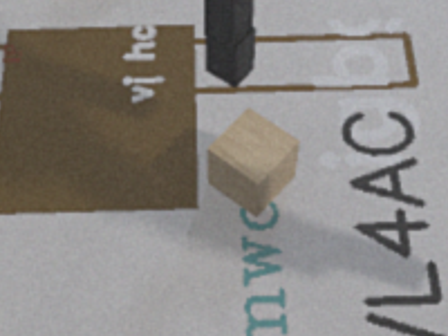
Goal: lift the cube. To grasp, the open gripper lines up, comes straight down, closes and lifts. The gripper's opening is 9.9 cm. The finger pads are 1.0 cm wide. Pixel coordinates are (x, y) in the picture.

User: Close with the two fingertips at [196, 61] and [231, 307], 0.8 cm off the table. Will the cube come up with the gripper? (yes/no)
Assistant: no
